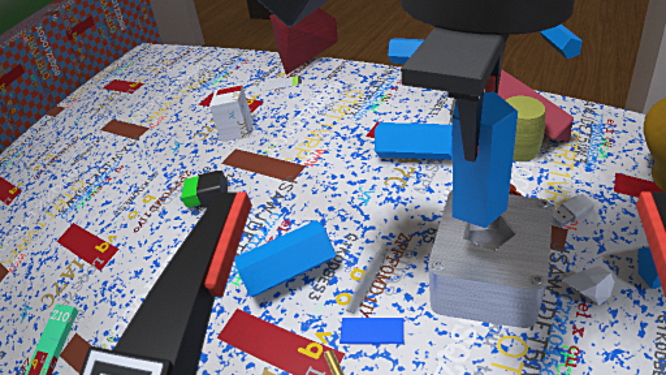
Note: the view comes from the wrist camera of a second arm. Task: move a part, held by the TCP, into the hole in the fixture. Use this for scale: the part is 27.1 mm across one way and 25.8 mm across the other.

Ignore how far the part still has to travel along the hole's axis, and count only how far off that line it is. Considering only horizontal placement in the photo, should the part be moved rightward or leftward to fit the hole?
It should be moved rightward.
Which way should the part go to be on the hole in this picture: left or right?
right
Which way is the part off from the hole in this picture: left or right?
left
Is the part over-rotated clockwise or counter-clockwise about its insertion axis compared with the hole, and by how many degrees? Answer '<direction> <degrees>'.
counter-clockwise 4
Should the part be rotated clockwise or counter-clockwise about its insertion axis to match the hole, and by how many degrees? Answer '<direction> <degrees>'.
clockwise 4
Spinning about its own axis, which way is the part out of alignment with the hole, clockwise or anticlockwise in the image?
It's out anticlockwise.
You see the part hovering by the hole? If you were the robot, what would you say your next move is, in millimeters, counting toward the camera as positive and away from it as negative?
-11.8 mm
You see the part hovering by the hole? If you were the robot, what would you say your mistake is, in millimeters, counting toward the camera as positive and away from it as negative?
+11.8 mm
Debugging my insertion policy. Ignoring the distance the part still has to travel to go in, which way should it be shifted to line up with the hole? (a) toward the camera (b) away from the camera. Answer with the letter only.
b
